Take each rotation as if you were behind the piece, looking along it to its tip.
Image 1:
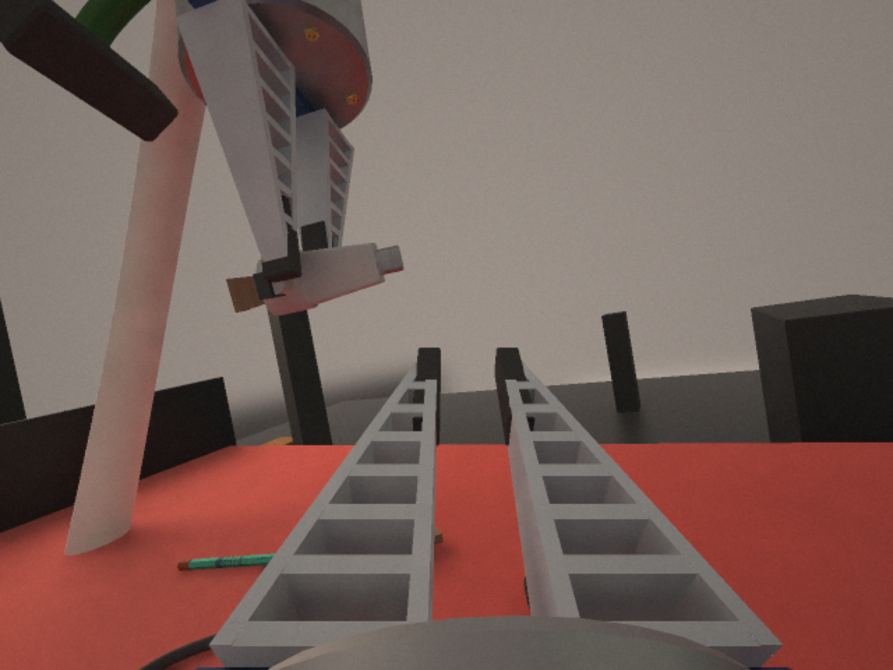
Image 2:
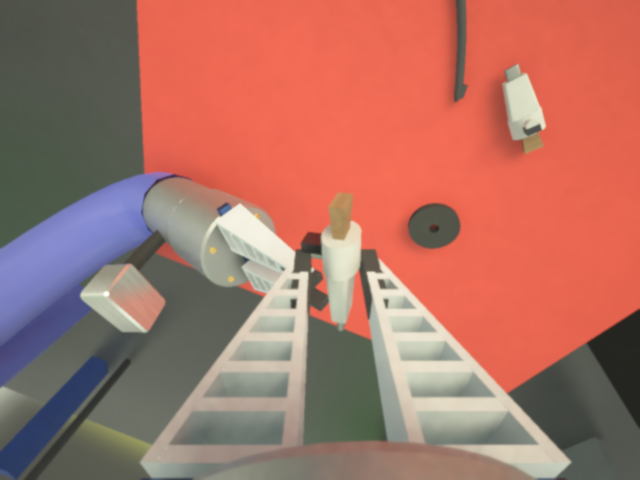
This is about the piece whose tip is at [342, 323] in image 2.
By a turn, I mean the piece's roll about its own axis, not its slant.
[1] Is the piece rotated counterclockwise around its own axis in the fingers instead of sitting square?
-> no
